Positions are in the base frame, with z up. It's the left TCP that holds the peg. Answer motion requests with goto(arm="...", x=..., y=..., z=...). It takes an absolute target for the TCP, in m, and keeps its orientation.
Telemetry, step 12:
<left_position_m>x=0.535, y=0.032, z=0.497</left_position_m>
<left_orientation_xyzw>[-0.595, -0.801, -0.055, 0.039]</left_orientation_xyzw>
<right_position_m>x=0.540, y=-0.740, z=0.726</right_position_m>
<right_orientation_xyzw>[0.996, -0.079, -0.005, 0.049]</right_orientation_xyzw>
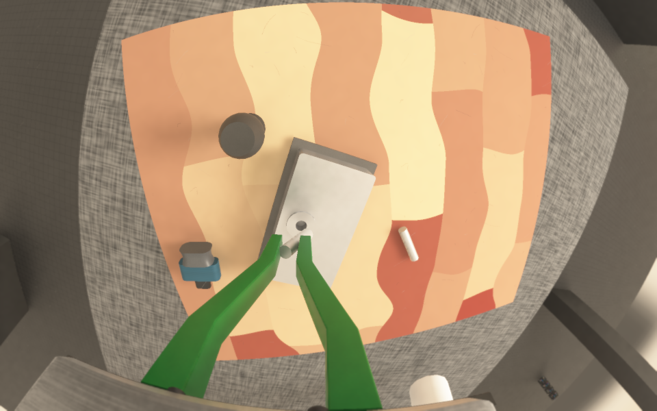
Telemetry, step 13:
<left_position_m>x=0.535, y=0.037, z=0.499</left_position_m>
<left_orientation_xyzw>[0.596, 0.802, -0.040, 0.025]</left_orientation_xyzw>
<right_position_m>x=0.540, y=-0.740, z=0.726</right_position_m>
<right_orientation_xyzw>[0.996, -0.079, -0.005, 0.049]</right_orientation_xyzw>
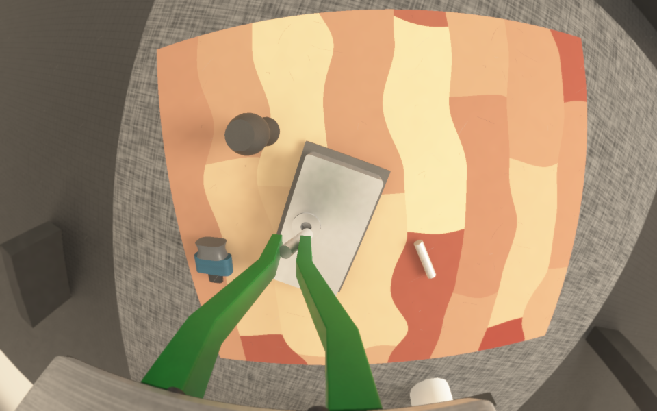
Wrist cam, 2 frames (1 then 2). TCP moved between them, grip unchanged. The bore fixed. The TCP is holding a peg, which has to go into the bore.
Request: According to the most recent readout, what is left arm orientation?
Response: [0.596, 0.802, -0.040, 0.025]
